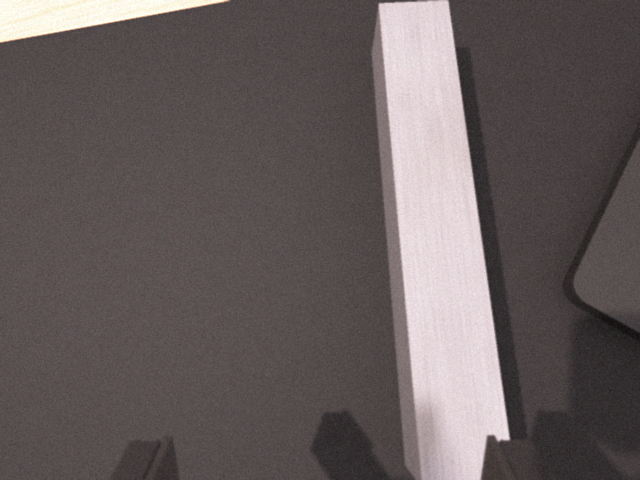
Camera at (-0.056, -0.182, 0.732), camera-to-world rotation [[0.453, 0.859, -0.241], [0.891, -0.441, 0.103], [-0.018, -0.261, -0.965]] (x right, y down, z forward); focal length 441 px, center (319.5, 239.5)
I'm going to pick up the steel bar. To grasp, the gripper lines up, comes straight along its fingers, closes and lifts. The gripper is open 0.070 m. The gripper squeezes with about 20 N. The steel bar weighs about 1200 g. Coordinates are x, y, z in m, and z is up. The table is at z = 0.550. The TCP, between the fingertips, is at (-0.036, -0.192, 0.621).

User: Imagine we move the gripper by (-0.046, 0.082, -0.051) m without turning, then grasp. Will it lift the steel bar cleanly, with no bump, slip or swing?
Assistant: Yes.

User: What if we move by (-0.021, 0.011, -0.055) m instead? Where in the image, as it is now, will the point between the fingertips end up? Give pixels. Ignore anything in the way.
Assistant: (327, 357)

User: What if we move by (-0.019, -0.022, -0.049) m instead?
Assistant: (247, 406)

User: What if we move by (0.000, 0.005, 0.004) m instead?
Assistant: (351, 455)

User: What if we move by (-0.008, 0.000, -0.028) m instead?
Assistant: (316, 413)
